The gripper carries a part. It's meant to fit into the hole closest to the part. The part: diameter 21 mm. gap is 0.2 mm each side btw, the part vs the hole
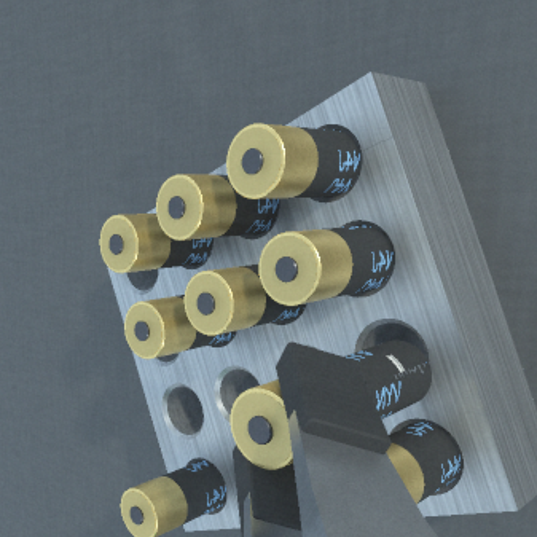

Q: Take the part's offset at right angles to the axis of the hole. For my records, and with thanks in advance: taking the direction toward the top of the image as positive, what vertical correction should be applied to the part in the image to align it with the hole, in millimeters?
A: +5.6 mm
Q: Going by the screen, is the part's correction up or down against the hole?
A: The correction is up on the screen.
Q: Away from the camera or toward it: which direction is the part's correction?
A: Away from the camera.
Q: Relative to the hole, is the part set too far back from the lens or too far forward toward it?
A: Too far forward toward the lens, 0.9 mm.
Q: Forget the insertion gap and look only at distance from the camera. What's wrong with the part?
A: Too close to the camera.
